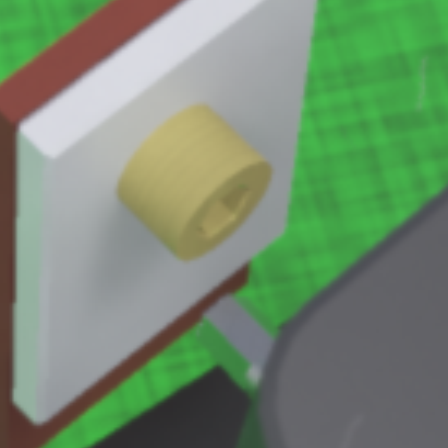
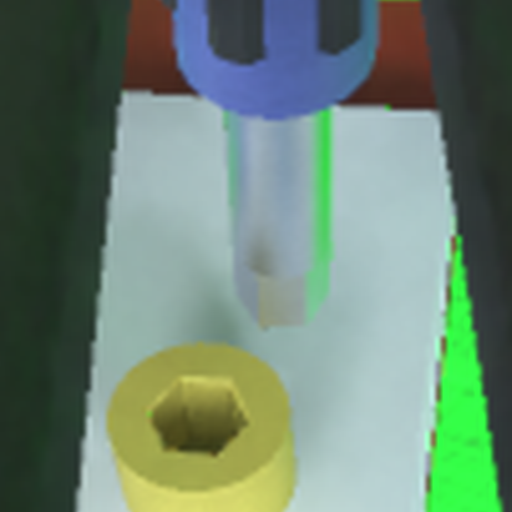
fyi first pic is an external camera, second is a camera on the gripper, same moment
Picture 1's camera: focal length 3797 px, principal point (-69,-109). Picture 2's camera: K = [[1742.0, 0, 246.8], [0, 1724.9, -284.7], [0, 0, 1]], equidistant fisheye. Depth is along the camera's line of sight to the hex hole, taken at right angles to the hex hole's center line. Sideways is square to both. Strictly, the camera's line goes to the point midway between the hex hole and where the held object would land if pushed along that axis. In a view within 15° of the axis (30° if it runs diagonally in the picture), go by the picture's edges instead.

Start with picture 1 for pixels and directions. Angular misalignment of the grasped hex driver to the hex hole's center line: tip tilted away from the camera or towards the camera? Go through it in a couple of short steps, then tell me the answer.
If it were straight, the grasped hex driver would be seen about 72° from end-on
It's seen about 66° from end-on
Its rear end leans 72 - 66 = 6° towards the camera, so its tip points away from the camera
Answer: away
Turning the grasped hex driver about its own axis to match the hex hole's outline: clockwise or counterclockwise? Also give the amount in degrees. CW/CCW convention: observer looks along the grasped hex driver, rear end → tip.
clockwise, 9°
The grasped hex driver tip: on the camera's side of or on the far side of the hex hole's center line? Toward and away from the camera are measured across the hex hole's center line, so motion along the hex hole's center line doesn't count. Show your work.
Picture 1: tip at (218,315), hex hole at (224,211)
Picture 2: tip at (282,295), hex hole at (198,415)
Let g be the gap along the axis, d the offset away from picture 1's camera, and s the offset downward in picture 1
s ≈ 10.0 mm
In picture 1 it looks 8.6 mm out along the axis: 0.94 g + 0.33 d = 8.6
In picture 2 it looks 9.8 mm out along the axis: 0.55 g + 0.83 d + 0.07 s = 9.8
Solving: g = 6.9 mm, d = 6.4 mm
Answer: far side
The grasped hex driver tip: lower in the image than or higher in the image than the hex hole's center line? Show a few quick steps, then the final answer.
Tip at (218,315), hex hole at (224,211)
Gap along the axis ≈ 6.9 mm
Pushed straight in, it lands at (182,279)
Its miss has a component of 77.6 px down in the image
Scale that way ≈ 7.78 px/mm
Offset = 77.6 / 7.78 = 10.0 mm
Answer: lower
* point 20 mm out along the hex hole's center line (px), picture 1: (332,317)
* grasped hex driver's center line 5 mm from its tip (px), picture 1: (243,340)
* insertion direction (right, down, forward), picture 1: [-0.65, -0.63, 0.43]
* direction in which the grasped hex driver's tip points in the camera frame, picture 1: [-0.60, -0.60, 0.53]
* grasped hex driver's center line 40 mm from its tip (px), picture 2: (275,16)
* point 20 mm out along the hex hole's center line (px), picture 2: (176,286)
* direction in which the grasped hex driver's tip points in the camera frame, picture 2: [0.03, 0.77, 0.63]
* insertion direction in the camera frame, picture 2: [0.07, 0.83, 0.55]
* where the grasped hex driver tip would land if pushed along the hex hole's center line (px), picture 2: (286,338)
